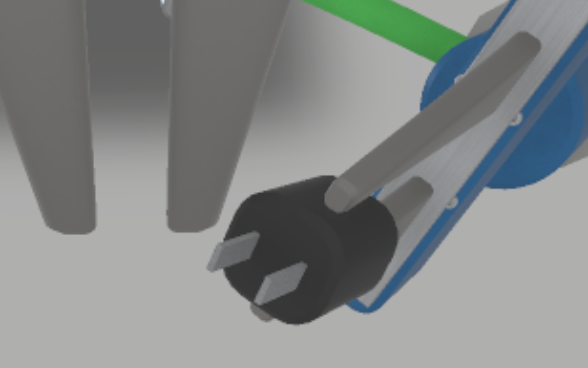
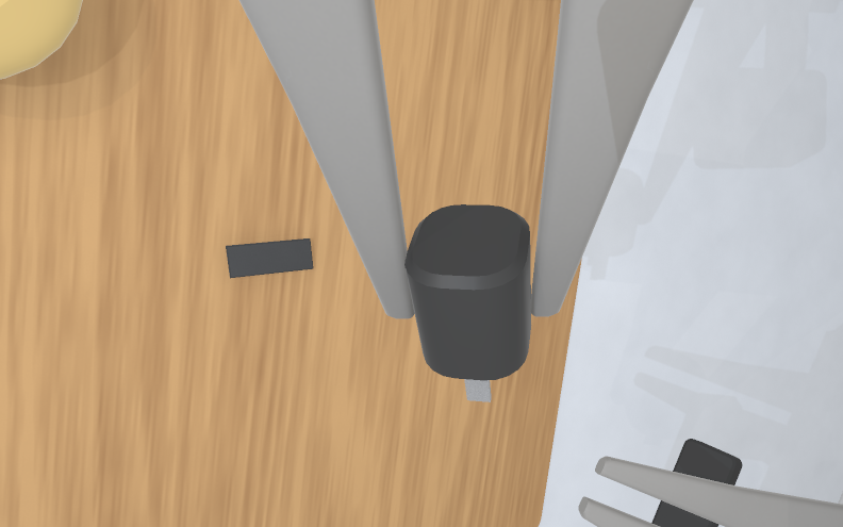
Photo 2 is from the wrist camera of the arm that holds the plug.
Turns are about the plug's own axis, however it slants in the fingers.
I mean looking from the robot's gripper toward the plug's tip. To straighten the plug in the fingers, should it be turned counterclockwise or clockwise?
Counterclockwise

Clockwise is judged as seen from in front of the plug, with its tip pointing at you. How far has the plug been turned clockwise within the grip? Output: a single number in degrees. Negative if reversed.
-9

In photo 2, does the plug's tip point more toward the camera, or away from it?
Away
